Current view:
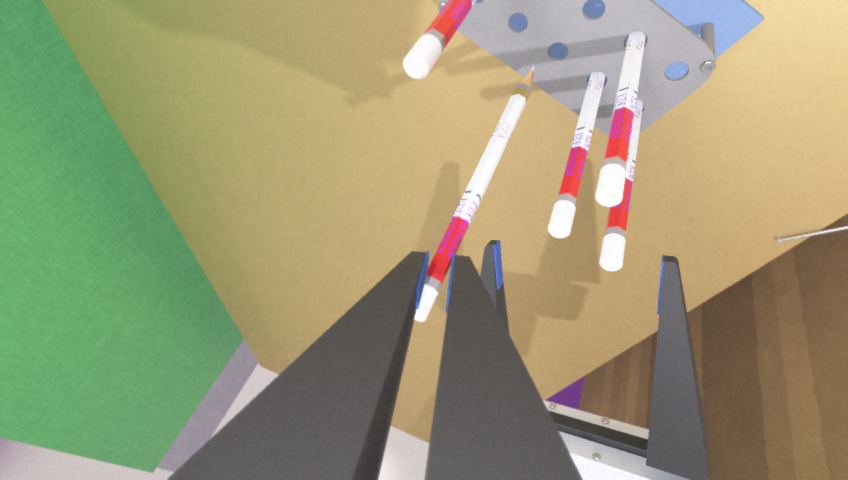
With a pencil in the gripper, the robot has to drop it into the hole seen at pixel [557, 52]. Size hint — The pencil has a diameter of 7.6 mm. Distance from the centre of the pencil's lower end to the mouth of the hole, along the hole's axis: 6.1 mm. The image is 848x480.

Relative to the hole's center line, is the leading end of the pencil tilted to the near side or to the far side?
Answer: Near side
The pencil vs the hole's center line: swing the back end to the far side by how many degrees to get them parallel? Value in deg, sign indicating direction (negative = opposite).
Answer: -14
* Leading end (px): (534,66)
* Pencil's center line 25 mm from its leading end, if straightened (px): (521,96)
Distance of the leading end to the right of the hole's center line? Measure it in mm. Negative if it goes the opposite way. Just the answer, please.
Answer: -7.9
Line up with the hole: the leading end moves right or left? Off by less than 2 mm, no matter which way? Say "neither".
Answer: Right
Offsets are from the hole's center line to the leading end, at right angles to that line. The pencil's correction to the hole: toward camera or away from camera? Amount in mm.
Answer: Toward camera, 6.7 mm.
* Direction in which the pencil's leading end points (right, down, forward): [0.42, -0.84, 0.34]
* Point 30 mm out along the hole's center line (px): (544,87)
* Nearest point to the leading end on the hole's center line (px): (555,59)
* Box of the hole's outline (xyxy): [548, 42, 567, 61]
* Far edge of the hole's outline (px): (554,60)
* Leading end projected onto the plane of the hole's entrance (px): (537,59)
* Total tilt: 14°
